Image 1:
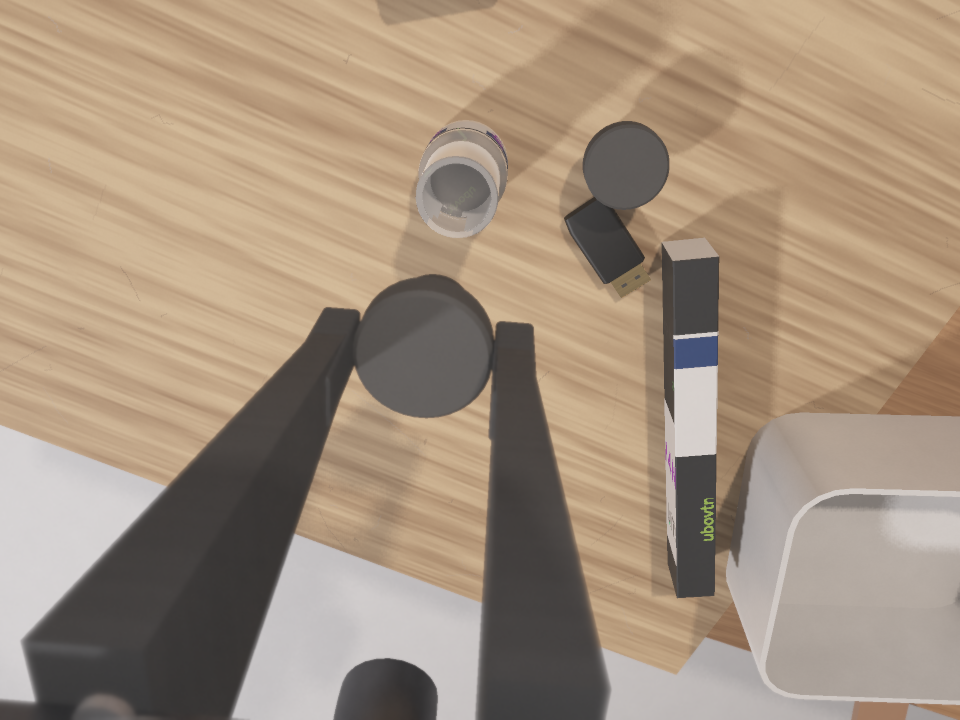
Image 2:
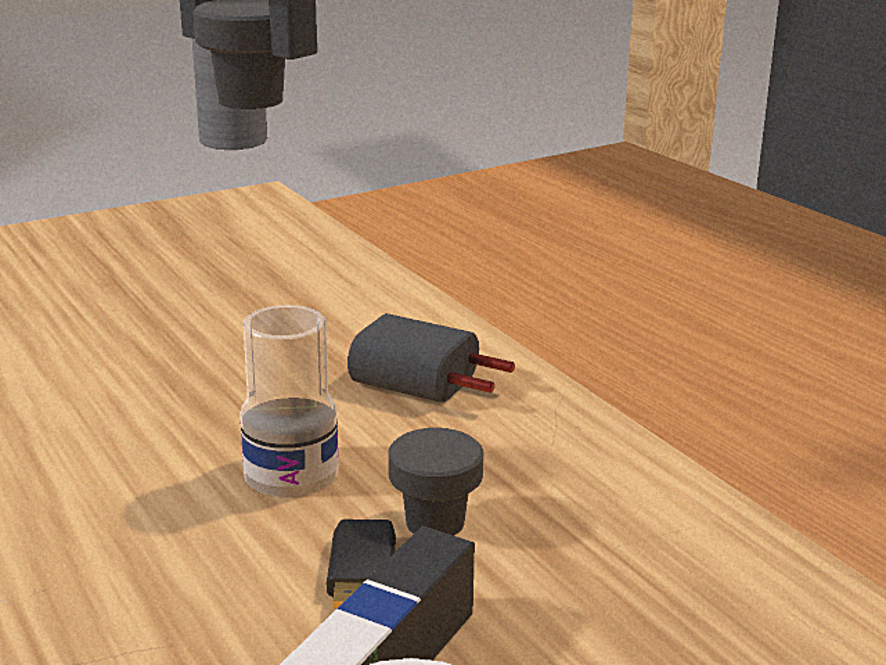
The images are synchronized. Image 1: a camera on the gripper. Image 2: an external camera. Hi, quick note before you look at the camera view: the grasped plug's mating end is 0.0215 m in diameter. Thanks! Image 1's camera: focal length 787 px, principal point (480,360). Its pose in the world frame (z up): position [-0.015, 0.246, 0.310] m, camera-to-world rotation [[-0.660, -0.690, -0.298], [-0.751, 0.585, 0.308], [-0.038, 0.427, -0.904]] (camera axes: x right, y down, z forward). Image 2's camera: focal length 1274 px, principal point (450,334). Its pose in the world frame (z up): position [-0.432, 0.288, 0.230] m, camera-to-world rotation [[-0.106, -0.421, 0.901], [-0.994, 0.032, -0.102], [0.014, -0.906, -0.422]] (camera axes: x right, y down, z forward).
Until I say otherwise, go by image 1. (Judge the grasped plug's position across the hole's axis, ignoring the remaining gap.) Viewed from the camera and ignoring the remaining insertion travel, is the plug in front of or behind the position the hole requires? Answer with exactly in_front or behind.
behind

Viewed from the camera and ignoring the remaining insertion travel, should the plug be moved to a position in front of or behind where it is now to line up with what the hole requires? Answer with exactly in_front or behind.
in_front
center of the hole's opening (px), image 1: (456,198)
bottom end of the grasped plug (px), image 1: (434,310)
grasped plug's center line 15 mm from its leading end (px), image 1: (428,335)
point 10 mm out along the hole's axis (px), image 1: (454,205)
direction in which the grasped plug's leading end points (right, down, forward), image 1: [0.04, -0.43, 0.90]
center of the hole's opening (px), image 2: (284,321)
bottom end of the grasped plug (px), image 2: (250,101)
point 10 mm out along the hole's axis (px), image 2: (283,292)
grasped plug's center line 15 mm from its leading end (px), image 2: (248,50)
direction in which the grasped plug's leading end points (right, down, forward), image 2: [-0.01, 0.91, 0.42]
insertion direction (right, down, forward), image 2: [-0.01, 0.91, 0.42]
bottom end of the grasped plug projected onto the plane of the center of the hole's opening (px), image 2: (263,330)
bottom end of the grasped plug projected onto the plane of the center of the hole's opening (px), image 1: (454,226)
